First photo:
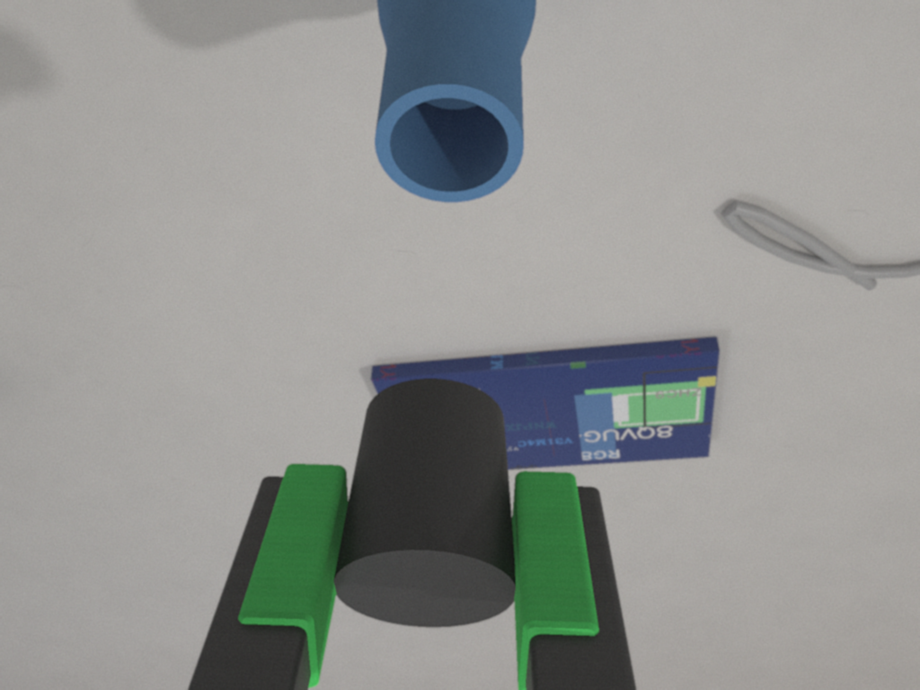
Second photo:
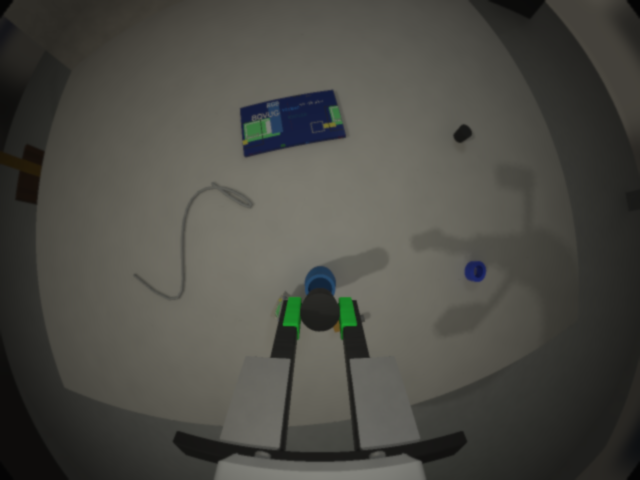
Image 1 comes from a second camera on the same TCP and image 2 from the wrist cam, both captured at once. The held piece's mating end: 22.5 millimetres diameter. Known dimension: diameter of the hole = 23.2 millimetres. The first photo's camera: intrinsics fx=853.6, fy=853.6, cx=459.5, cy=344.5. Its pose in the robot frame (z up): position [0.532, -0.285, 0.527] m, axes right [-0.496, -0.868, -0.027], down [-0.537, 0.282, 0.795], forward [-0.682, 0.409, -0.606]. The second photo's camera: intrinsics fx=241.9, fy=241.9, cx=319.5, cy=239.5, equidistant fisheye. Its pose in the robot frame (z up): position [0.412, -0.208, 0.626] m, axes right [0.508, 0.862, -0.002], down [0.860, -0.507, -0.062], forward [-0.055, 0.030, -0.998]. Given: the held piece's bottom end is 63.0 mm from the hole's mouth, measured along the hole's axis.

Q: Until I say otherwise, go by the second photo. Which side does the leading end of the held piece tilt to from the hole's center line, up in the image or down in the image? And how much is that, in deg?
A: 3° up

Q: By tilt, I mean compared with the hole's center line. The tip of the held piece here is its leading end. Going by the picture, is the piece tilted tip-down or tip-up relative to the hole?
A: tip-up

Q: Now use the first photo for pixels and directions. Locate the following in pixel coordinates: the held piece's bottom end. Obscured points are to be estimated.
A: [434, 420]

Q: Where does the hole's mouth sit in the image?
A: [449, 147]

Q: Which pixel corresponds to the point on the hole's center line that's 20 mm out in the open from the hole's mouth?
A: [445, 219]

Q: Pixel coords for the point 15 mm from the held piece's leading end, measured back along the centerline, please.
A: [429, 509]

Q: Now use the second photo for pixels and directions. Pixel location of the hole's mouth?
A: [320, 289]

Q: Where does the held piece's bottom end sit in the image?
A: [320, 302]

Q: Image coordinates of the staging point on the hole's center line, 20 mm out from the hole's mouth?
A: [320, 292]

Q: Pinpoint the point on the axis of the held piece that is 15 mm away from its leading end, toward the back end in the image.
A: [320, 307]

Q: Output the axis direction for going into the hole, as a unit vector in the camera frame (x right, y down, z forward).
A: [0.00, 0.06, 1.00]

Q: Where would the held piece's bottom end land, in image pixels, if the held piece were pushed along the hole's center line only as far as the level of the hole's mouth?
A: [320, 289]

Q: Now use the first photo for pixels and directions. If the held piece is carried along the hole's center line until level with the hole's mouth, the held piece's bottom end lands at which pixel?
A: [449, 146]
